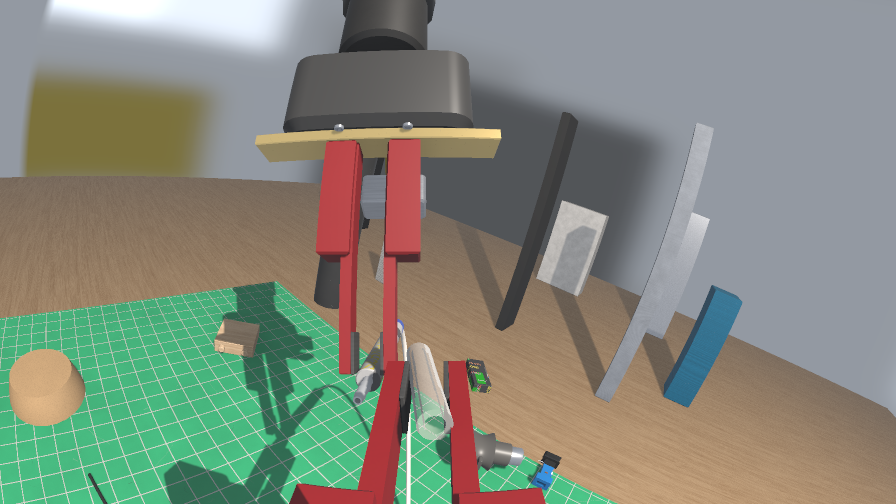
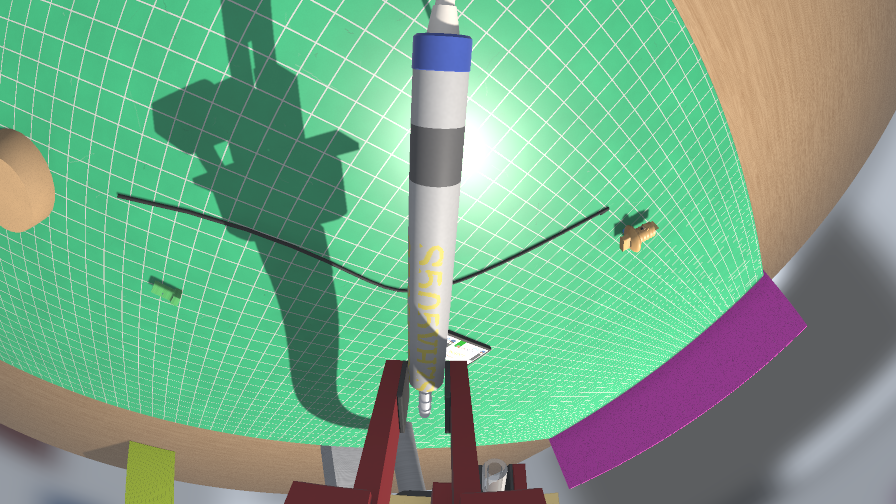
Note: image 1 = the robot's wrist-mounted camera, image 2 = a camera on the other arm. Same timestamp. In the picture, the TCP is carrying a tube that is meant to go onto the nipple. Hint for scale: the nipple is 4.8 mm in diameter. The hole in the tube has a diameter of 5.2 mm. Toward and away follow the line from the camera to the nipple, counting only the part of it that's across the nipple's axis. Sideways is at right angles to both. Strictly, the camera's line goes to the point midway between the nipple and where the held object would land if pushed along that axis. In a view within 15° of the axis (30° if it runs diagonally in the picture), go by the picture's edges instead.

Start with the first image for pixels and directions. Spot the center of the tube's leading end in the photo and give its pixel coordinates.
(418, 353)

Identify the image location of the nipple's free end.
(357, 400)

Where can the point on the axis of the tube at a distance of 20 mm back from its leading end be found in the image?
(423, 375)

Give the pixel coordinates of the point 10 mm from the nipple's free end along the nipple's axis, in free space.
(351, 412)

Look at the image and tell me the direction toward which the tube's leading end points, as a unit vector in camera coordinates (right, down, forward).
[-0.14, -0.05, 0.99]

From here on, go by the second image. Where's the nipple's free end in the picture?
(424, 413)

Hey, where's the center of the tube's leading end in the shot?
(494, 468)

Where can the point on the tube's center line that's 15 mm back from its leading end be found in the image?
(493, 484)

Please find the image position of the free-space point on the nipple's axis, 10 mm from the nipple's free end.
(424, 427)

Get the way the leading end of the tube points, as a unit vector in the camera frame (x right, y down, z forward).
[-0.08, -0.85, -0.52]

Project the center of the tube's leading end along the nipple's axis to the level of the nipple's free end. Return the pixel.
(496, 465)

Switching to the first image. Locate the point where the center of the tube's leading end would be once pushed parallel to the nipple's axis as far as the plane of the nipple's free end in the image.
(419, 351)

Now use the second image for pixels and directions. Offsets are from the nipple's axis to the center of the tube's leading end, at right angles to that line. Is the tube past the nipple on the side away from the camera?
No

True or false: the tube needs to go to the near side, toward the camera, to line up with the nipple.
False

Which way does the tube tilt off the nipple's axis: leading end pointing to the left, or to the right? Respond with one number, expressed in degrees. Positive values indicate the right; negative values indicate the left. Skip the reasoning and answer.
-7.6

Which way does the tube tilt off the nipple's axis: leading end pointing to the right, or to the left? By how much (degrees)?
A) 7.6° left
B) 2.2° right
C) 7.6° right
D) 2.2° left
A

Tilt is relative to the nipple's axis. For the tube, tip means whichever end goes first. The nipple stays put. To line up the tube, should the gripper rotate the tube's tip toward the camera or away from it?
Rotate the tip 2.9° away from the camera.

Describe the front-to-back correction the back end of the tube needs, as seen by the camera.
Leaning toward the camera

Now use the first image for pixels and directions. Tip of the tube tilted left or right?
Left

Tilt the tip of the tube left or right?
Right

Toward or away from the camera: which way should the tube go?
Away from the camera
